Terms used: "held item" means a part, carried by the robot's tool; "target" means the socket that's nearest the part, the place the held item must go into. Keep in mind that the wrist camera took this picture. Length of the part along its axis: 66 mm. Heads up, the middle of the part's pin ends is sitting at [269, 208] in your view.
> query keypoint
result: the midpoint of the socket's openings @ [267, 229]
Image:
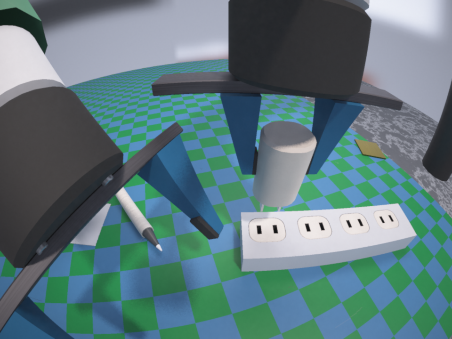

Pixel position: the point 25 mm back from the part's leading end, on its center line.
[275, 186]
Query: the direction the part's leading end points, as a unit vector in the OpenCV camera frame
[-0.01, 0.69, 0.72]
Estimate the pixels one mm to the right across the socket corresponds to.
1.3
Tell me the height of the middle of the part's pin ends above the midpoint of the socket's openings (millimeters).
18.5 mm
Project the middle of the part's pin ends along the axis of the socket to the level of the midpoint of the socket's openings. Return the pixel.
[266, 223]
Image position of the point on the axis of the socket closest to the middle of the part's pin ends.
[270, 214]
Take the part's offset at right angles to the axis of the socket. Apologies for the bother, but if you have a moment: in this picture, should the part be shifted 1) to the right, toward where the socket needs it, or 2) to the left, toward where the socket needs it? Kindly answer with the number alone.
1
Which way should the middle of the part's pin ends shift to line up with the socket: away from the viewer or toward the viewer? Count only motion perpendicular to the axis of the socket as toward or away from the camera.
Toward
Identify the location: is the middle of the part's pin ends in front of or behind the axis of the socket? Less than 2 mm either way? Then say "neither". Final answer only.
Behind
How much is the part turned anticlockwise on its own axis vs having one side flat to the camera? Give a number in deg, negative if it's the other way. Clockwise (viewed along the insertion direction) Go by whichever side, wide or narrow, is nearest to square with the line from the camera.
20.8
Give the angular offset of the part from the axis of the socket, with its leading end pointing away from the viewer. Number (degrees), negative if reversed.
7.3
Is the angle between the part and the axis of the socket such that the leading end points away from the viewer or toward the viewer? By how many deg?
Away, 7.3 degrees
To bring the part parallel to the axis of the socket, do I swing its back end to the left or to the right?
Left
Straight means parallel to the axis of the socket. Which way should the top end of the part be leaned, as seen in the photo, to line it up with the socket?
Left
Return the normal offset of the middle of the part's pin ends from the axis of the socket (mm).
5.9 mm
